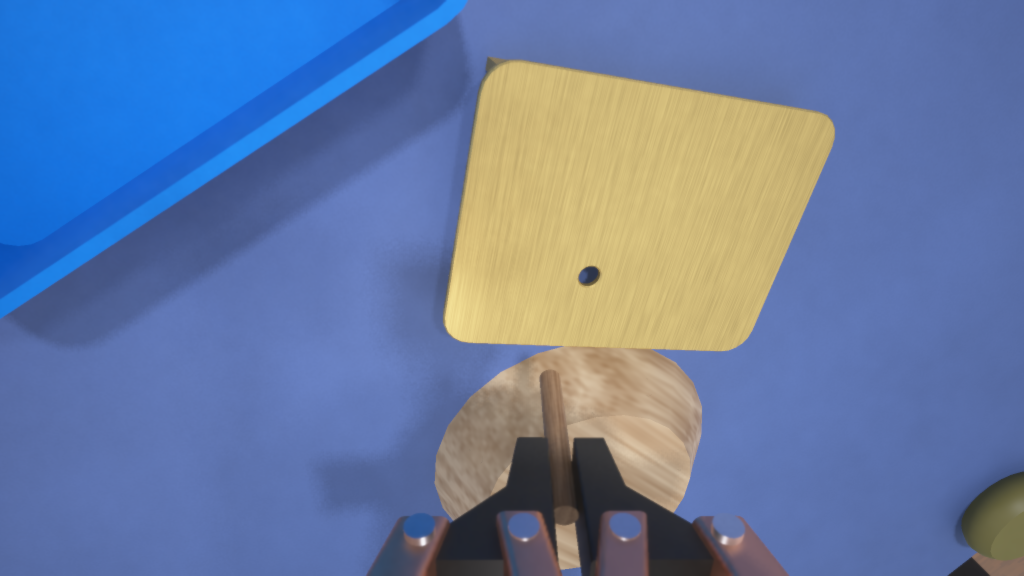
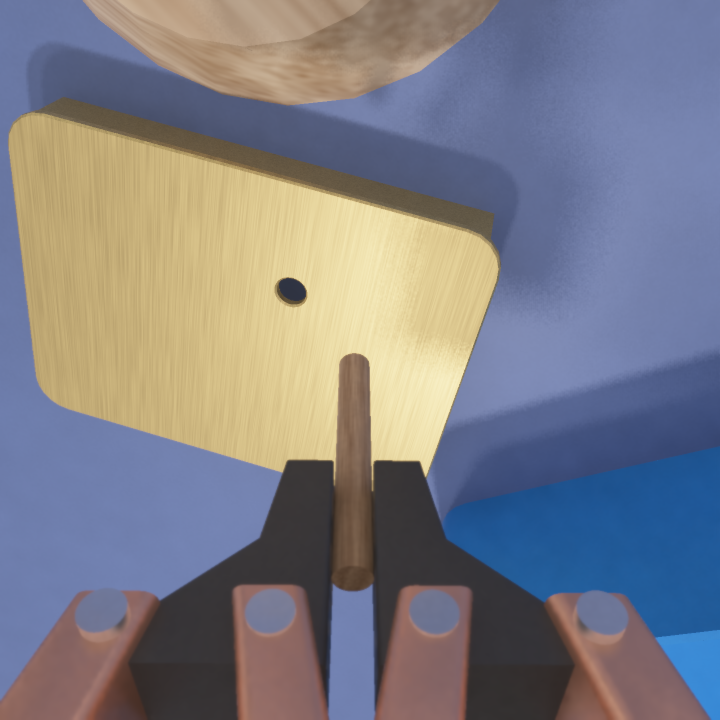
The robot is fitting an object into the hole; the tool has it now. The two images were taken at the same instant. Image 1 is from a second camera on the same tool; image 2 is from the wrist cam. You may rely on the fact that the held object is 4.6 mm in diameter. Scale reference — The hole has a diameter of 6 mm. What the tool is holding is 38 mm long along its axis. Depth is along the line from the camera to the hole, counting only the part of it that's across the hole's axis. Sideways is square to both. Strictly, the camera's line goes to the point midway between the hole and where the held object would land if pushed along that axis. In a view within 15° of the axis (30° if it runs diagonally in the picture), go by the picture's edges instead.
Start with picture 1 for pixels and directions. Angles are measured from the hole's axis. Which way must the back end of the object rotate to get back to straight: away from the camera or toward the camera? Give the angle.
Away from the camera, 7°
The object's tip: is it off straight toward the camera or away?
Away, by 7°.
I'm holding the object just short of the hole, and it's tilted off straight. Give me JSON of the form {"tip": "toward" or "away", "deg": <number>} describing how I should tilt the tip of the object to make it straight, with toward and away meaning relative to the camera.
{"tip": "toward", "deg": 7}
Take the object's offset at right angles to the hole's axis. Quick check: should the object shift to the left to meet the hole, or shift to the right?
It should shift to the right.
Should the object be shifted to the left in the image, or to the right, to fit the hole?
It should be shifted to the right.
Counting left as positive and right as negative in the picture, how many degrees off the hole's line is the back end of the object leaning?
10°
